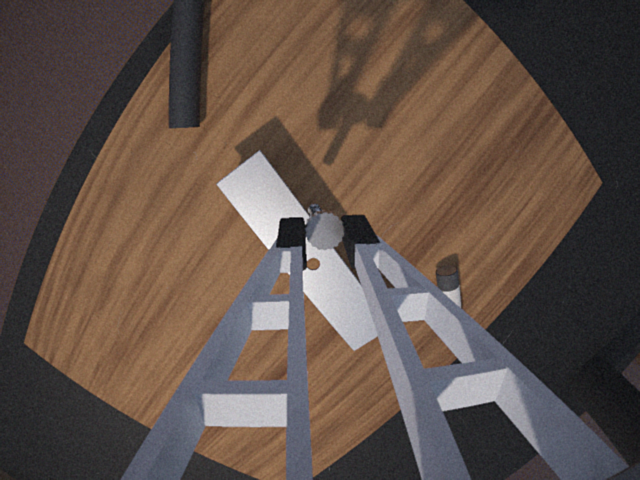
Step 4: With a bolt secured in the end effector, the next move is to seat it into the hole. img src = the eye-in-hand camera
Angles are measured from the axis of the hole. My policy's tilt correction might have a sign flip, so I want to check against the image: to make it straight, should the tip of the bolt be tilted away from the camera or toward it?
The tip should be tilted toward the camera.

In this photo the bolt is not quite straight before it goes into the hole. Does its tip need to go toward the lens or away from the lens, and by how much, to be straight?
Toward the lens, 3°

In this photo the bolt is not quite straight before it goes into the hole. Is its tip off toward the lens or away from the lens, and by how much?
Away from the lens, 3°

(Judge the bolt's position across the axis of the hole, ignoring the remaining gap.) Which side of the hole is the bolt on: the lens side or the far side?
the lens side

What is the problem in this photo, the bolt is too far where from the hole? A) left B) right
B

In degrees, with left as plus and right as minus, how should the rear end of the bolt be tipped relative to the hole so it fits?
+2°

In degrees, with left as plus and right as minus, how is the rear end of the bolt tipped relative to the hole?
-2°

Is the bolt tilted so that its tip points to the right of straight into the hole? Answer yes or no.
no
